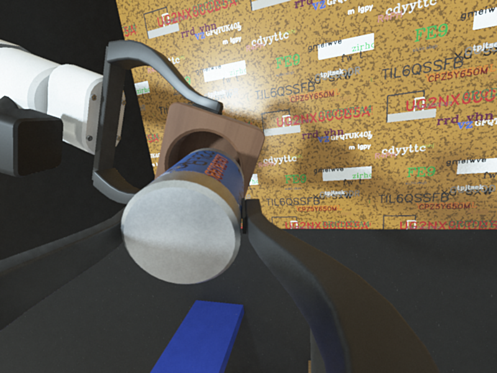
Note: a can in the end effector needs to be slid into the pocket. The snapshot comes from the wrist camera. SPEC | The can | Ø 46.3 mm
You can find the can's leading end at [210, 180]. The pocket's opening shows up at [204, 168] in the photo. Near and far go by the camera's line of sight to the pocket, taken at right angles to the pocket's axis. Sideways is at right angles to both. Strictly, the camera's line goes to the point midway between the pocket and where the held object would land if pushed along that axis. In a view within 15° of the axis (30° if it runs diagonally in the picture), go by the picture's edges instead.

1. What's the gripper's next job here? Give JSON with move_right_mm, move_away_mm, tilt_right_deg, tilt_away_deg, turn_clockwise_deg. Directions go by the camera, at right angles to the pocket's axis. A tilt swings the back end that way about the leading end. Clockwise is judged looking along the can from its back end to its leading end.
{"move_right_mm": -8.1, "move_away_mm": -2.6, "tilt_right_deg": 1, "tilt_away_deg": -1, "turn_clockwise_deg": 0}
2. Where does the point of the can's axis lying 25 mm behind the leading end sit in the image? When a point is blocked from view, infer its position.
[204, 193]
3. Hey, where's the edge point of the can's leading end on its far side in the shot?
[197, 204]
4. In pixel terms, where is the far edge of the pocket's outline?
[188, 198]
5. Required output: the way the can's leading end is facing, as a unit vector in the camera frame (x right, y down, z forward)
[0.00, -0.33, 0.95]
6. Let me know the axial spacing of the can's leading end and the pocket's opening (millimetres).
9.2
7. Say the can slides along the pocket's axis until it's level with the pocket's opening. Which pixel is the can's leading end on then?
[212, 176]
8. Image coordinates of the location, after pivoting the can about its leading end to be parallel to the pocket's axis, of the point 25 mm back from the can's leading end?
[205, 193]
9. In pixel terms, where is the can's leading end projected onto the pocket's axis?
[202, 172]
